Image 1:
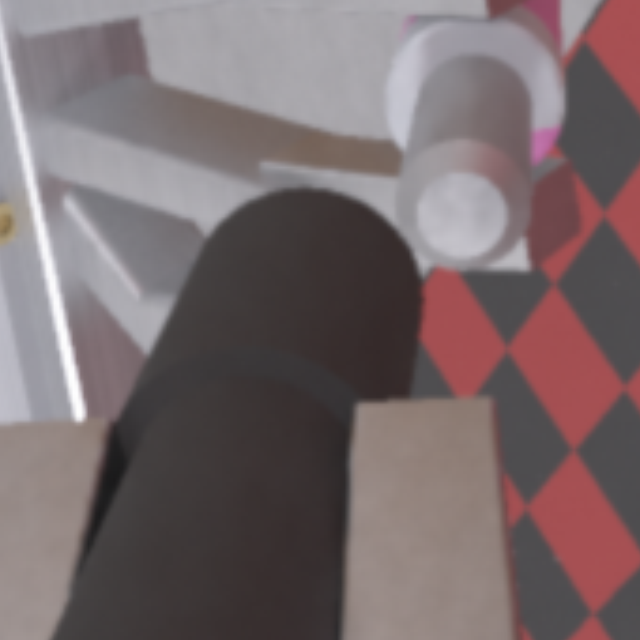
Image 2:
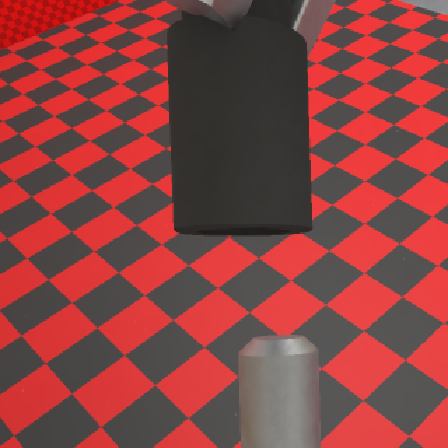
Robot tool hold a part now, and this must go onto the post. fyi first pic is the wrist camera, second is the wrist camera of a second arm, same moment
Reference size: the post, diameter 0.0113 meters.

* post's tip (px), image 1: x=461, y=215
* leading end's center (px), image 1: x=307, y=297
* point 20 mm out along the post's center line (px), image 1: x=447, y=332
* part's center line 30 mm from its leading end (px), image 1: x=228, y=546
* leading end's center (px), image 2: x=245, y=231
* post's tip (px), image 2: x=278, y=337
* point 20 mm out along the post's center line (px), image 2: x=275, y=199
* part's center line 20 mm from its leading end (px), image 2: x=240, y=74
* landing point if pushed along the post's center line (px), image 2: x=248, y=345
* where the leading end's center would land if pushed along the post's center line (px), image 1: x=332, y=215
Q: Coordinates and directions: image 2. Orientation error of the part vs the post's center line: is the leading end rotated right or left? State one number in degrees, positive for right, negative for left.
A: 0.4
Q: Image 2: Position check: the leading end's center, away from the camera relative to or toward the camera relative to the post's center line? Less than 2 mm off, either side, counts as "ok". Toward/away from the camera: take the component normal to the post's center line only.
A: toward
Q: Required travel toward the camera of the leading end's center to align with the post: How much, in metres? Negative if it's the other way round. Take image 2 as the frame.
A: -0.0096
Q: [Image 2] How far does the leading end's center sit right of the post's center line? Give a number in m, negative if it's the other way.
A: -0.0040
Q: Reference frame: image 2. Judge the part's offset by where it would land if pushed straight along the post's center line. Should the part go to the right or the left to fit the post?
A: It should go to the right.
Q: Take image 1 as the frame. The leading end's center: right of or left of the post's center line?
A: left
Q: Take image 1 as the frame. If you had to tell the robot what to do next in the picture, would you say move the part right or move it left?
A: I'd say move it right.
